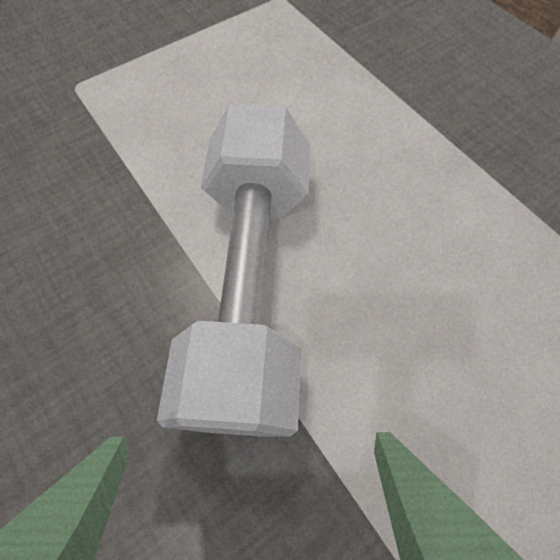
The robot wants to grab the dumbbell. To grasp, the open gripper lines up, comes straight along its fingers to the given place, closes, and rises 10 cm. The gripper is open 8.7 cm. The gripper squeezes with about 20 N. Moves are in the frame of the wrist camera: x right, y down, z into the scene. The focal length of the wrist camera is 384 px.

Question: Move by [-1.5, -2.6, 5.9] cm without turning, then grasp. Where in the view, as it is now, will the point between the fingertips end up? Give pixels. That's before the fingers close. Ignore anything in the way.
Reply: [230, 343]

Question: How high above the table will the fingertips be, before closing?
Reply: 5.4 cm

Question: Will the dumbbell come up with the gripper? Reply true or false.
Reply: false

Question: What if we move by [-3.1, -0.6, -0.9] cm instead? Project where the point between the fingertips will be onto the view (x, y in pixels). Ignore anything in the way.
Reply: [155, 437]

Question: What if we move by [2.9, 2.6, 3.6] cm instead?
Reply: [322, 469]
